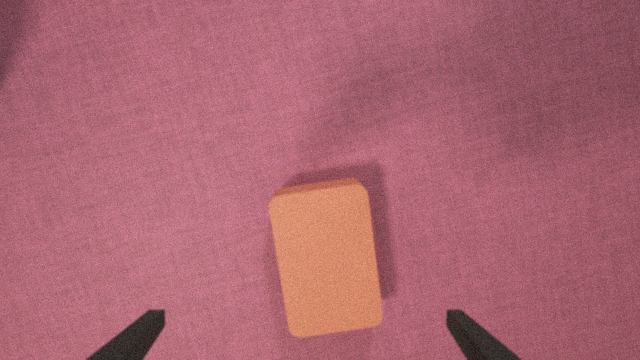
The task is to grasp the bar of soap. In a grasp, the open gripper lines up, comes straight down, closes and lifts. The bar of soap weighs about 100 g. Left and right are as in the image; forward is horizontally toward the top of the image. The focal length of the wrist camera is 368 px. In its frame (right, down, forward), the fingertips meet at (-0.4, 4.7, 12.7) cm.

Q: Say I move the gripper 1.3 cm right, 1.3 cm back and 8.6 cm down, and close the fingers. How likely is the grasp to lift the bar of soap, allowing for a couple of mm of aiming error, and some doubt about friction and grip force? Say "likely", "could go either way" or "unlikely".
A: could go either way

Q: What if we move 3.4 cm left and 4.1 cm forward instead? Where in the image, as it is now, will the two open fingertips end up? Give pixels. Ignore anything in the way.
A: (51, 199) and (351, 202)
